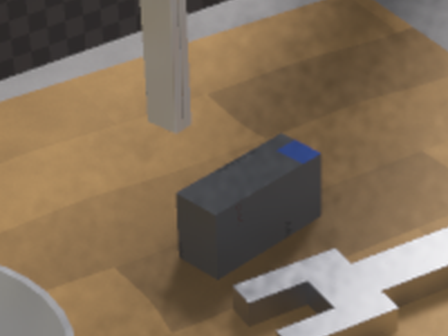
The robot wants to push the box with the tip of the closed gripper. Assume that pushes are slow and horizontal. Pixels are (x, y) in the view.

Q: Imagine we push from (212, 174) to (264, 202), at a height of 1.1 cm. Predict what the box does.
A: It slides, and turns clockwise by about 25° (seen from above).
